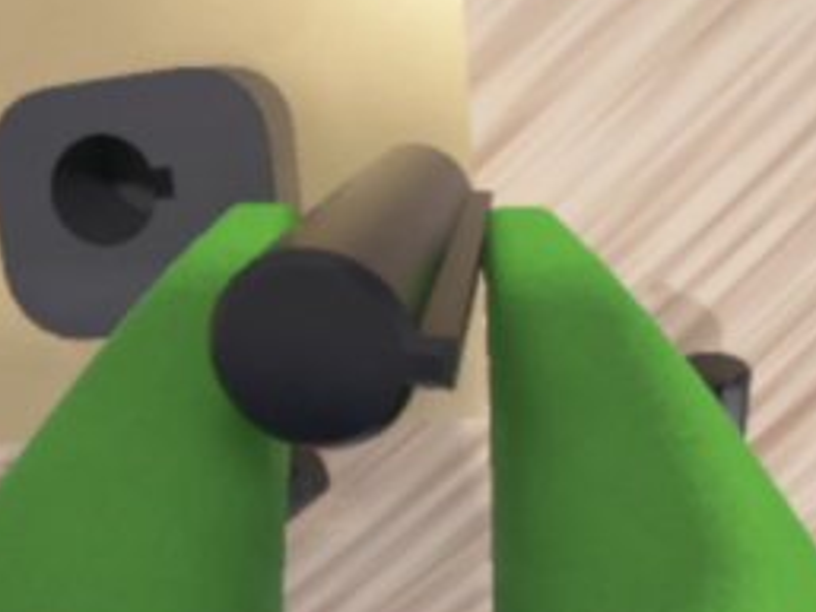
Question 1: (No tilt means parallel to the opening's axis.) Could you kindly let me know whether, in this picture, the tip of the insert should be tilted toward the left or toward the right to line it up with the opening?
The tip should be tilted toward the left.

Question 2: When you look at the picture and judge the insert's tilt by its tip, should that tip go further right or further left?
The tip should go further left.

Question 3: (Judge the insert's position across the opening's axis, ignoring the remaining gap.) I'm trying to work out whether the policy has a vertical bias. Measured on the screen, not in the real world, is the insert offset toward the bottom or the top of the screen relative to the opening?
Bottom

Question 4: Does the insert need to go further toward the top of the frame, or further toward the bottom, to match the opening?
Further toward the top

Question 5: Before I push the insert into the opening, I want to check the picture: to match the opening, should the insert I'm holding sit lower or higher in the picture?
higher

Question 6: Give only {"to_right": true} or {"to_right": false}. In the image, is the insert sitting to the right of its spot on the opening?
{"to_right": true}

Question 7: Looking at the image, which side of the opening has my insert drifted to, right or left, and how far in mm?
Right, 45.5 mm

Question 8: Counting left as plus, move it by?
45.5 mm

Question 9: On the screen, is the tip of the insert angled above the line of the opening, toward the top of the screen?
Yes

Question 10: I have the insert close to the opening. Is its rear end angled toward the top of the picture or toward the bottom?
Bottom

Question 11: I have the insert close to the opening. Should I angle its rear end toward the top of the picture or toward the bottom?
Top

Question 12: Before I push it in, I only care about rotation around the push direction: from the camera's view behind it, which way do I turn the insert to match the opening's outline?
Counterclockwise

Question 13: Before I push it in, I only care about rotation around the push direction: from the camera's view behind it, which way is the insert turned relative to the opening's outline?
Clockwise

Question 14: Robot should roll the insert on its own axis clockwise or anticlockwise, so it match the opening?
anticlockwise
